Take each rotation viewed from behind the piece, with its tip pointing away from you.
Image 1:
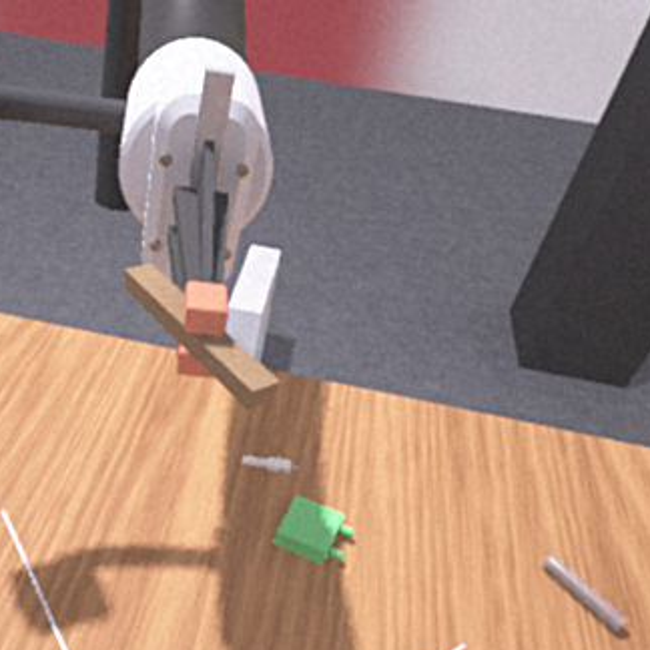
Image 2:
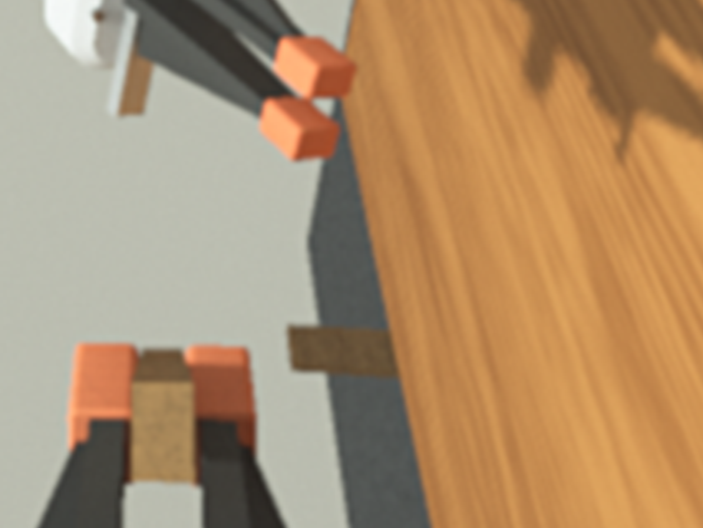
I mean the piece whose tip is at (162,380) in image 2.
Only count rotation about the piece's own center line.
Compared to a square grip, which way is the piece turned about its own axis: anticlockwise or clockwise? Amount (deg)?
0°
